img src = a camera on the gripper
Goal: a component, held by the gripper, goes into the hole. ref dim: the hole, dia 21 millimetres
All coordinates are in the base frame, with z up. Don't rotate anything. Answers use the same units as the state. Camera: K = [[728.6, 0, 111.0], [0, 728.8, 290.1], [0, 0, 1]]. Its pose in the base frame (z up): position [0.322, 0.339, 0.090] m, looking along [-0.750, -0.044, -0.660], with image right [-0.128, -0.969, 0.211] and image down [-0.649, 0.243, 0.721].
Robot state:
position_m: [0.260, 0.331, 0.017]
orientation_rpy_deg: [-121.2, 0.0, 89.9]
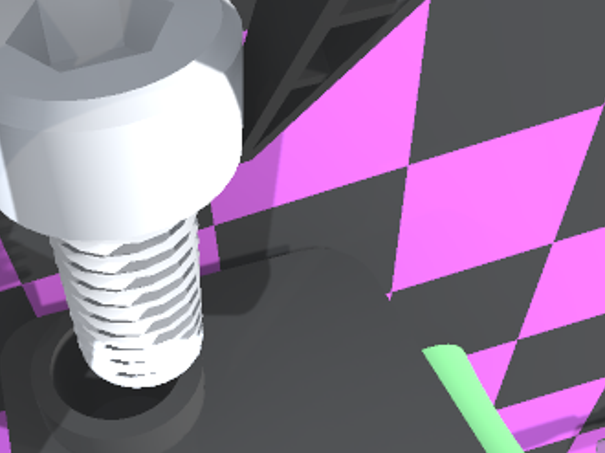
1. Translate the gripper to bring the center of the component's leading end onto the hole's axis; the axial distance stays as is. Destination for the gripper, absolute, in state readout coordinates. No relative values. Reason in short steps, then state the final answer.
Now at [0.260, 0.331, 0.017]
Move by [0.000, 0.005, 0.002]
x: 0.260 + 0.000 = 0.260
y: 0.331 + 0.005 = 0.336
z: 0.017 + 0.002 = 0.019
So: [0.260, 0.336, 0.019]
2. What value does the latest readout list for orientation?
[-121.2, 0.0, 89.9]
